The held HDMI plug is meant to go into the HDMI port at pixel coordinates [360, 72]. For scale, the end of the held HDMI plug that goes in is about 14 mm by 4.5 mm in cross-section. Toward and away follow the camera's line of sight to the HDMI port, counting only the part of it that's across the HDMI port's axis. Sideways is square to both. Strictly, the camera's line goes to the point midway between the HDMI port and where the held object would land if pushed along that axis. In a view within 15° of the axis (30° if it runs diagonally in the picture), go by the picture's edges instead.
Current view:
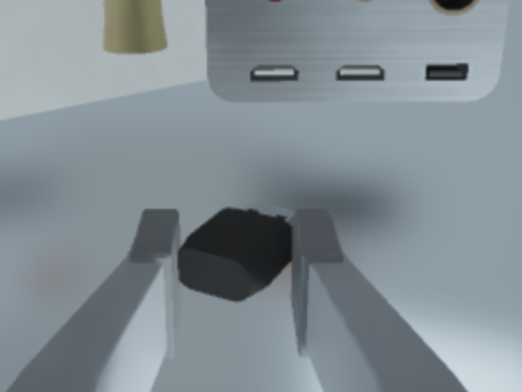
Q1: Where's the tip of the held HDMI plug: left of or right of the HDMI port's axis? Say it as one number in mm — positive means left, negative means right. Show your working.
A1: Tip at (275, 216), HDMI port at (360, 72)
Gap along the axis ≈ 73.1 mm
Pushed straight in, it lands at (263, 107)
Its miss has a component of 103.4 px left
Scale that way ≈ 3.41 px/mm
Offset = 103.4 / 3.41 = 30.3 mm
Answer: 30.3
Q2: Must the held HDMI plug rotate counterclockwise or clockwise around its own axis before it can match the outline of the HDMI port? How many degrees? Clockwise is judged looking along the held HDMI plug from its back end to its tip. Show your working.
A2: Across its tip, its midline runs from (245, 209) to (307, 223)
Matched to the HDMI port, that would run from (245, 209) to (307, 222)
So it's rolled about 0°
Answer: 0 degrees
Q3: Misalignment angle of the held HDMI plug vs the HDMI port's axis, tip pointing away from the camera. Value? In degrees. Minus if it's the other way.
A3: 11
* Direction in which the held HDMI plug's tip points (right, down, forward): [0.46, -0.31, 0.83]
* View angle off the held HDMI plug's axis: 34 degrees
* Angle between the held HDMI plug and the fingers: 27 degrees
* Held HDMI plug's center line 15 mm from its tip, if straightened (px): (279, 252)
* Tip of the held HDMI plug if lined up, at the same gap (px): (420, 167)
